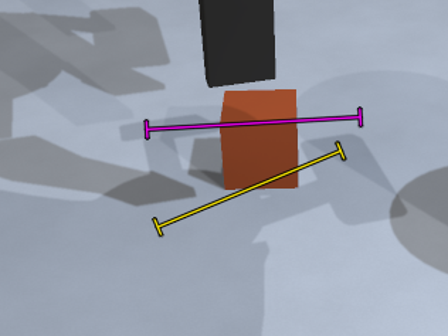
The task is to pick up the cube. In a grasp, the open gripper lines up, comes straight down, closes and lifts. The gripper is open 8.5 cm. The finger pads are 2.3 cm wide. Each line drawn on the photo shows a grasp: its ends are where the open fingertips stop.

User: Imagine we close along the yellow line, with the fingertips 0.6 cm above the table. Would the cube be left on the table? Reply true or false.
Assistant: true
